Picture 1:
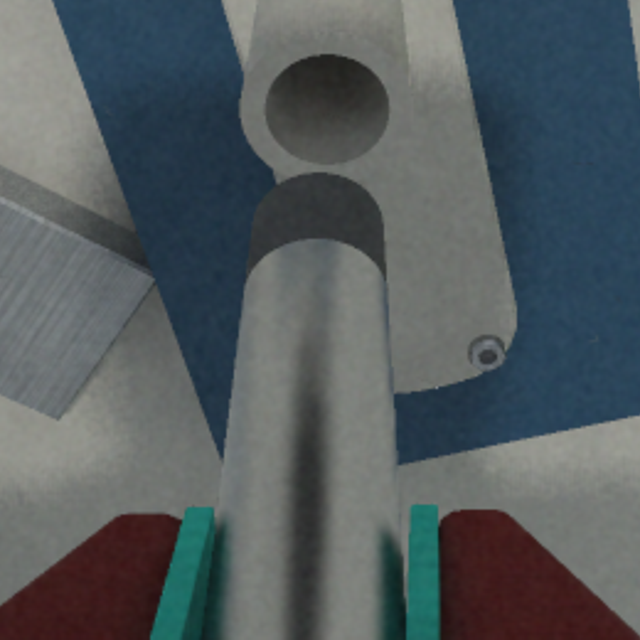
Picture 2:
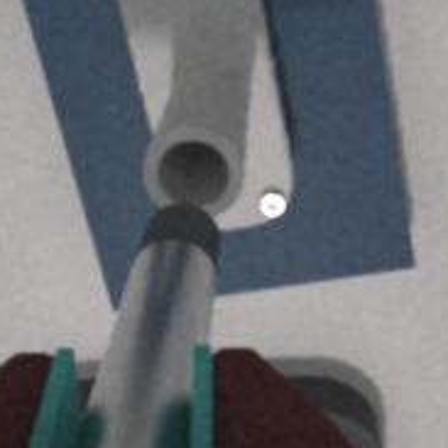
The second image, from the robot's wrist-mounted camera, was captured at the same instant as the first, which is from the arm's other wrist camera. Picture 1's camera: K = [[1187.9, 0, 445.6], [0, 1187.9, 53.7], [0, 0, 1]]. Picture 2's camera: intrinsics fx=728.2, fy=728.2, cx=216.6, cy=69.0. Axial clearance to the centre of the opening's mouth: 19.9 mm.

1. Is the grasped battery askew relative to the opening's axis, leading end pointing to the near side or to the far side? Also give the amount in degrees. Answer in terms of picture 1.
0 degrees
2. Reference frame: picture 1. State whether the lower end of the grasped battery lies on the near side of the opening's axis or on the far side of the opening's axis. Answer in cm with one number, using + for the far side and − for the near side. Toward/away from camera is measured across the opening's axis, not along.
0.02
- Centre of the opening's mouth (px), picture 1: (327, 110)
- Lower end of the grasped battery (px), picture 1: (318, 226)
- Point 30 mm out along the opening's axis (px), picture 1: (323, 300)
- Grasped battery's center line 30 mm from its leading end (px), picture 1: (309, 511)
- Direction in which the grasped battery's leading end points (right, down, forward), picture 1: [-0.08, -0.42, 0.91]
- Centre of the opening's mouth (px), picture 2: (193, 174)
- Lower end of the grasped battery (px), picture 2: (182, 236)
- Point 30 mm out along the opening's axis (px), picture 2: (169, 279)
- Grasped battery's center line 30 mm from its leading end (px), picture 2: (148, 395)
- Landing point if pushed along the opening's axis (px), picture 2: (196, 173)
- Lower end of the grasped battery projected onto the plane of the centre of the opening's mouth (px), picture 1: (322, 112)
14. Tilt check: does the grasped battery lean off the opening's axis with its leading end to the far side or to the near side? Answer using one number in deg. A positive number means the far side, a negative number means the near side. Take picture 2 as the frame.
0
